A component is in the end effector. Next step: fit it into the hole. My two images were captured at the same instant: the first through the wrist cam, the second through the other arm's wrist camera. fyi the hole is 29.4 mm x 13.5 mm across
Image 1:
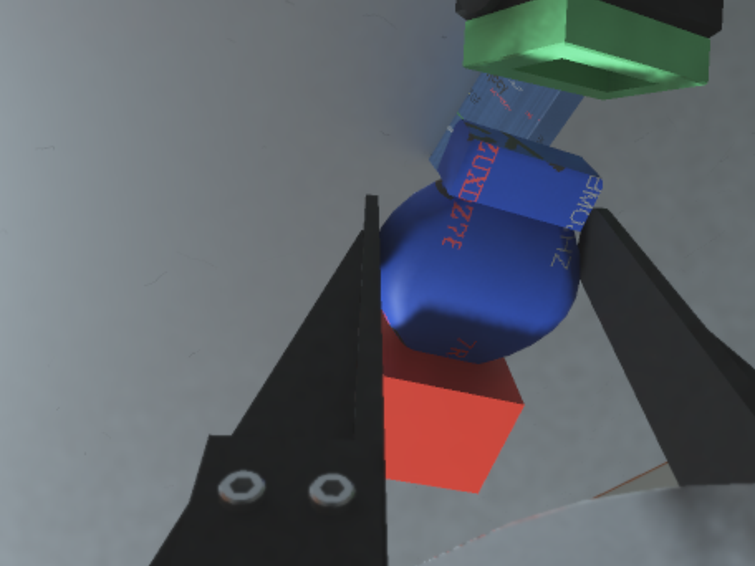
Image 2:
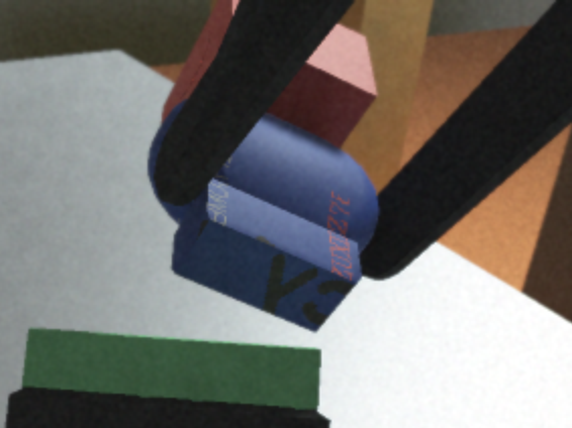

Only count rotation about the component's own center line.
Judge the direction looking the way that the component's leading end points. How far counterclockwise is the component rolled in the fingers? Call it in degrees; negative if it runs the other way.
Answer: -6
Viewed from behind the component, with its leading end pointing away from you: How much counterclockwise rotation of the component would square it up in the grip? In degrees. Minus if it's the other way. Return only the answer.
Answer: 6
